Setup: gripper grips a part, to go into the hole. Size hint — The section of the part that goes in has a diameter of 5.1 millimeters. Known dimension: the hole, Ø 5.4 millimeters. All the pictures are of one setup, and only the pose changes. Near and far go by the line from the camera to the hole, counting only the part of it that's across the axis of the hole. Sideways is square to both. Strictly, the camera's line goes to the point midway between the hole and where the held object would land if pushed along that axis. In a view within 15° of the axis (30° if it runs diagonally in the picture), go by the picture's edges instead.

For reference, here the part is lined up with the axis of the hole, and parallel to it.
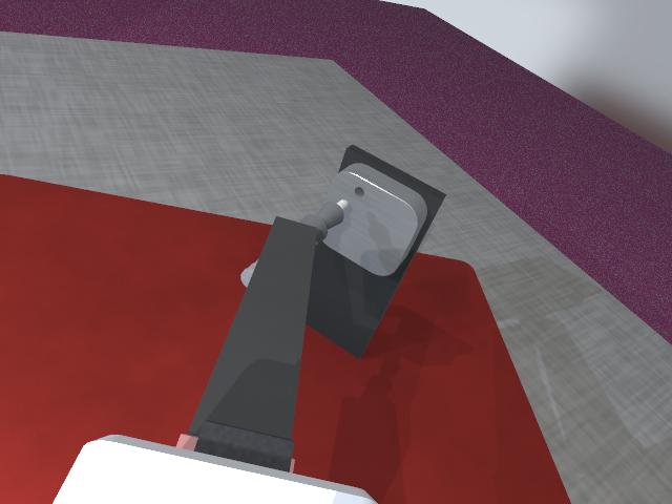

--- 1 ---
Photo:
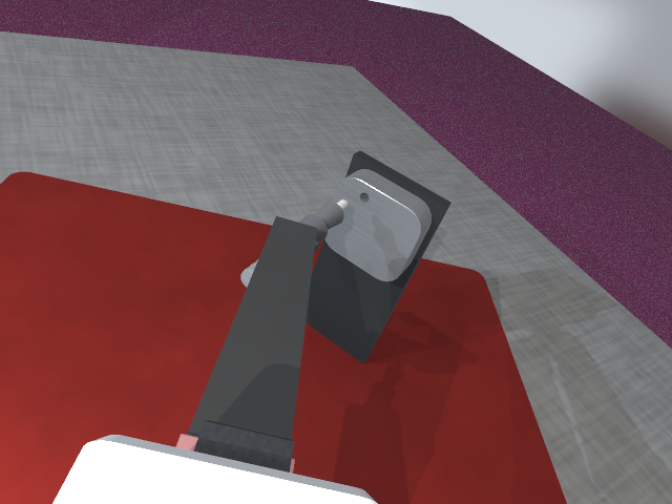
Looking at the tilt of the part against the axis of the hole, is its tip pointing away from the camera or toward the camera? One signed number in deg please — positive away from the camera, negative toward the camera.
2
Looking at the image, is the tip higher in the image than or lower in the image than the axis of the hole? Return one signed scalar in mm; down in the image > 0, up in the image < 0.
-3.2
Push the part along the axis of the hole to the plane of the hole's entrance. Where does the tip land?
(362, 191)

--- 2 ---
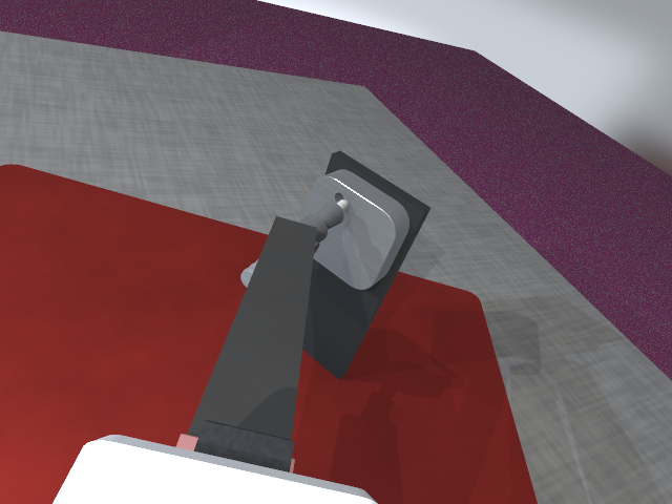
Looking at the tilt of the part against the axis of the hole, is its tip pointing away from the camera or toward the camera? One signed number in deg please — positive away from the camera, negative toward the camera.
3
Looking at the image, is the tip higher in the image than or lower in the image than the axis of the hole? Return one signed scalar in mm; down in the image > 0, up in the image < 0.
3.6
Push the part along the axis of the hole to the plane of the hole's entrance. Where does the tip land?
(346, 202)

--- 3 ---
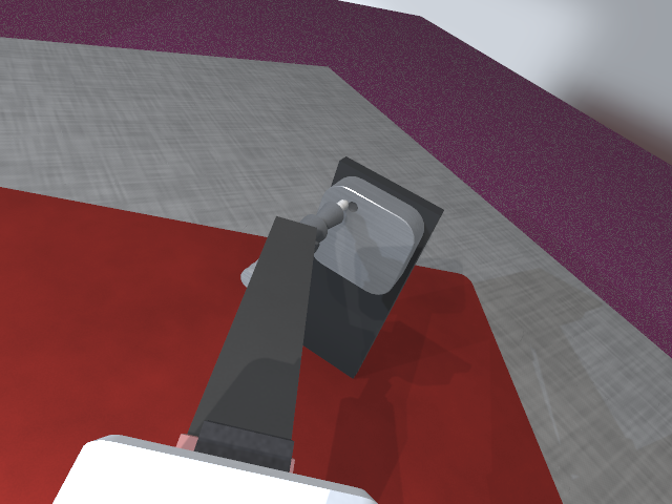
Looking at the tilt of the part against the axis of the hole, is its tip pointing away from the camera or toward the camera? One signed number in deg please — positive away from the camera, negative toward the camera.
-1
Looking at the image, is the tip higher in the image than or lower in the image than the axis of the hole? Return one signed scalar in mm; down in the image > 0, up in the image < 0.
-3.7
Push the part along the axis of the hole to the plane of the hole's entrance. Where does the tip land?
(345, 202)

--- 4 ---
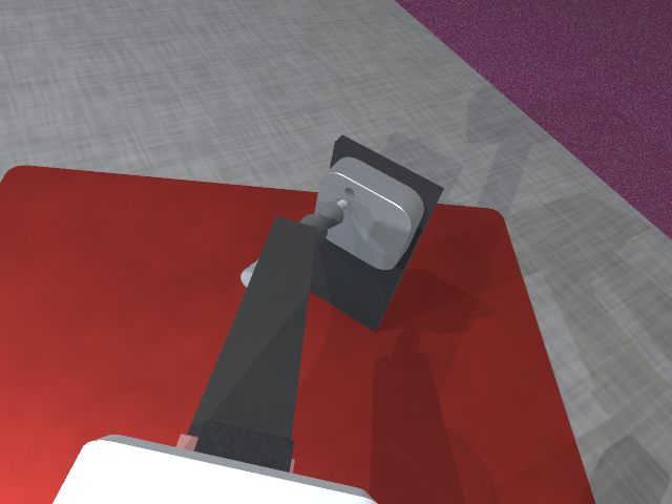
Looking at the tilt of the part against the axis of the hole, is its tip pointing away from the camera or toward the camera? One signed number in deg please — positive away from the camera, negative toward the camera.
13
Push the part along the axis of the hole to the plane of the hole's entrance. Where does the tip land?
(348, 199)

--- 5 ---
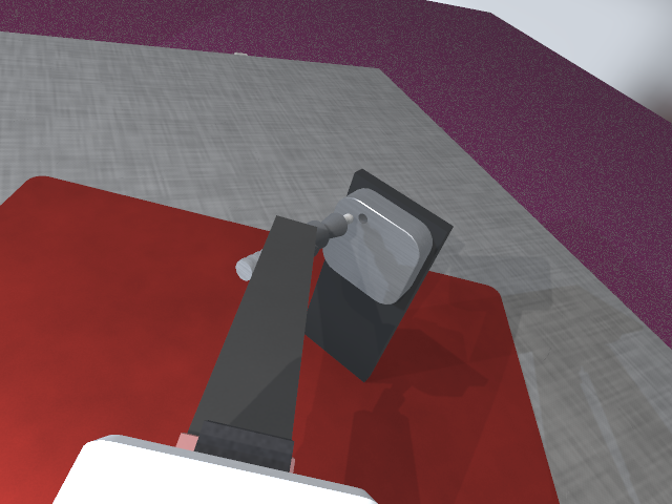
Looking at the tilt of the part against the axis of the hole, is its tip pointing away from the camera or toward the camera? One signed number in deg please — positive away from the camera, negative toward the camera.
7
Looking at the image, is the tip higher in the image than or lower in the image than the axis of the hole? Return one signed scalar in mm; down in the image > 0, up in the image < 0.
-3.7
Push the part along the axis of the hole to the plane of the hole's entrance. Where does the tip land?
(358, 212)

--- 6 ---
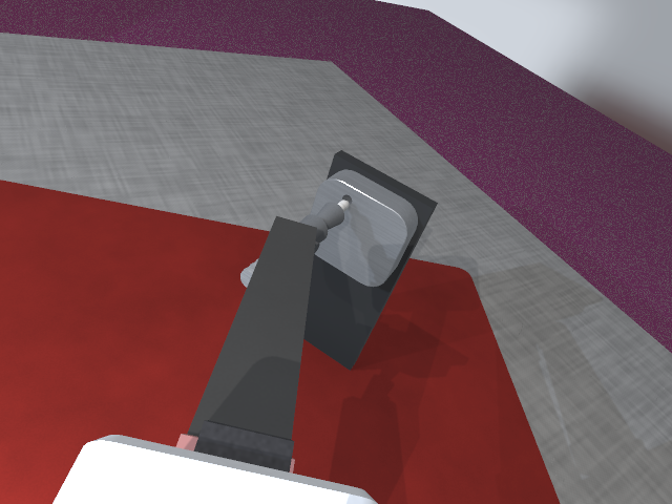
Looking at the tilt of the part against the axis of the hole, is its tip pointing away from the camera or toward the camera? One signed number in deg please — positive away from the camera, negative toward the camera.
0
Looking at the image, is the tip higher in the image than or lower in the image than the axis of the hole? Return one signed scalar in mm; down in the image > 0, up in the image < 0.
1.1
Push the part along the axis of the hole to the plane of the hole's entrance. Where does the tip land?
(349, 201)

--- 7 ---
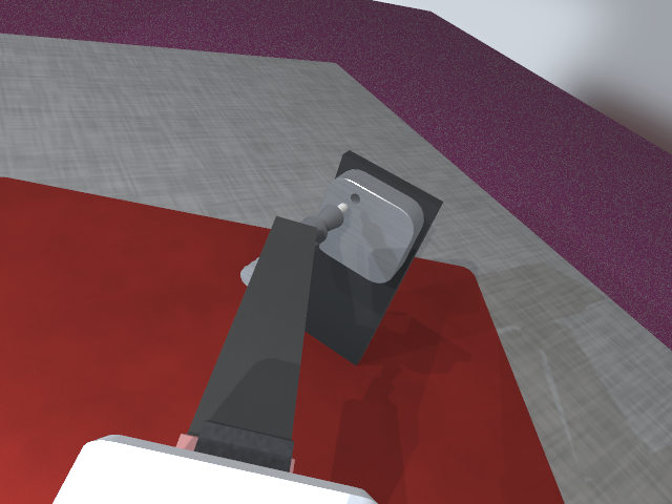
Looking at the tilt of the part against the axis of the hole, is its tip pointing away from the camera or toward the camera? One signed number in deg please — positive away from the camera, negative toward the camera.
2
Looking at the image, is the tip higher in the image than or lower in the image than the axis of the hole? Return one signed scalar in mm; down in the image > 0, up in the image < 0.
0.1
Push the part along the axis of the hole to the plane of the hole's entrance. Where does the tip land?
(355, 198)
